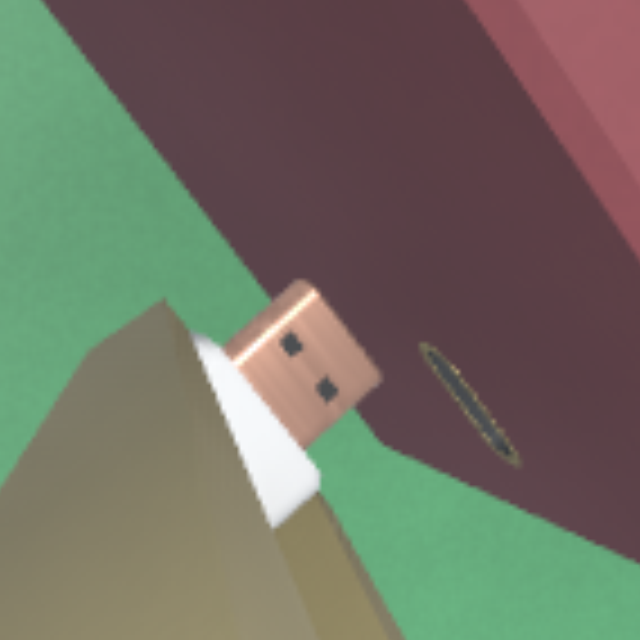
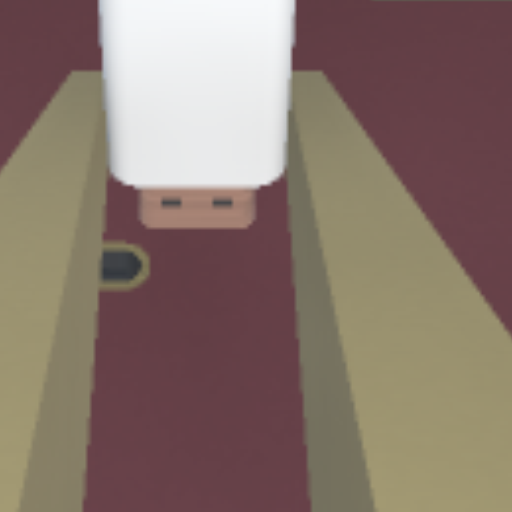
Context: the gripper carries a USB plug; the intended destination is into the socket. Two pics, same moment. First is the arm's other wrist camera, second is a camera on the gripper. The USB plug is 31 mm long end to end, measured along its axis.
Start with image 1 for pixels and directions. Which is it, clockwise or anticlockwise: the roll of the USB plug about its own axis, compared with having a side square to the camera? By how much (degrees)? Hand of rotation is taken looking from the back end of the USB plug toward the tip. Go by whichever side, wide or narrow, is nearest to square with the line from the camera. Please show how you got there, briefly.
Across its tip, its midline runs from [302, 276] to [380, 378]
Square to the camera, that would run from [296, 277] to [387, 378]
So it's rolled about 20° clockwise
So: 20° clockwise
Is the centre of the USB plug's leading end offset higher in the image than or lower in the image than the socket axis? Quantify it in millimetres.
8.6 mm higher
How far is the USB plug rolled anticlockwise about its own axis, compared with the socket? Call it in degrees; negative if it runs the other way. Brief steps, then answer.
Across its tip, its midline runs from [302, 276] to [380, 378]
Matched to the socket, that would run from [302, 276] to [380, 378]
So it's rolled about 0°
So: 0
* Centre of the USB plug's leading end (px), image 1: [342, 328]
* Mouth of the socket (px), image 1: [470, 404]
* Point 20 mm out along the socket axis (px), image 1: [226, 624]
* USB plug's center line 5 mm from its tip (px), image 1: [281, 382]
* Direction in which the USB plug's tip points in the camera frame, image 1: [0.74, -0.66, 0.12]
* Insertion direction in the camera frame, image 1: [0.74, -0.66, 0.12]
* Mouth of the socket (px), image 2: [82, 266]
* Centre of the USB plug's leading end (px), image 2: [196, 217]
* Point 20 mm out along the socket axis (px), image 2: [68, 80]
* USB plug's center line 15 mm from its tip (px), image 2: [196, 77]
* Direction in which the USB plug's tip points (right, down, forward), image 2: [0.00, 0.67, 0.75]
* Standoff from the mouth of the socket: 3.0 mm
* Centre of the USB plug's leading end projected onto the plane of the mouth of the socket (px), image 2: [196, 242]
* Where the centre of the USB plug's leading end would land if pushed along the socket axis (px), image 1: [378, 295]
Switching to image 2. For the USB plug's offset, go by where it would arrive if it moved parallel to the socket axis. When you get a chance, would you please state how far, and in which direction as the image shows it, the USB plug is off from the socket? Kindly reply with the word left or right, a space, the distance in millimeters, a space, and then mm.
right 8.5 mm
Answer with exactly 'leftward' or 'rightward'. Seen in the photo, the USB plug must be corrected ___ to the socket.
leftward
